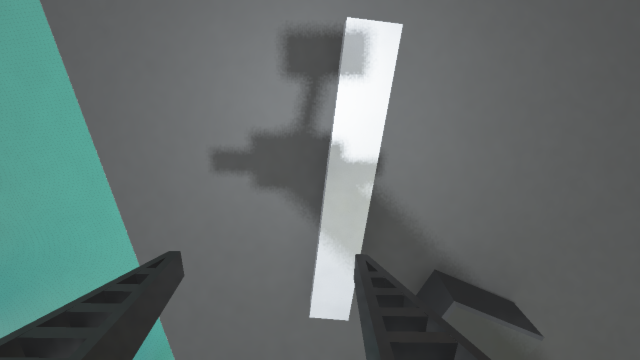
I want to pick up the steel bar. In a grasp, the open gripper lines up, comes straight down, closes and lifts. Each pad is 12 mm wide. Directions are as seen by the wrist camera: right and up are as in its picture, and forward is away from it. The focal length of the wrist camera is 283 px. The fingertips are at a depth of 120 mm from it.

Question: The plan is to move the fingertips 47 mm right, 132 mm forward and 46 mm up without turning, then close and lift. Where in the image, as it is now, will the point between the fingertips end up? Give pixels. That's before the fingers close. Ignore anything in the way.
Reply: [348, 168]

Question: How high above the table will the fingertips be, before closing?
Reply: 13 mm

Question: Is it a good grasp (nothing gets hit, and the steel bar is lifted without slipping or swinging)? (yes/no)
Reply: no

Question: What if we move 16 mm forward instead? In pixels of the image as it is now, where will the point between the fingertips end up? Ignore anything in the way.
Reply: [274, 255]

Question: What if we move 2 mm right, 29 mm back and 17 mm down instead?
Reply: [258, 344]
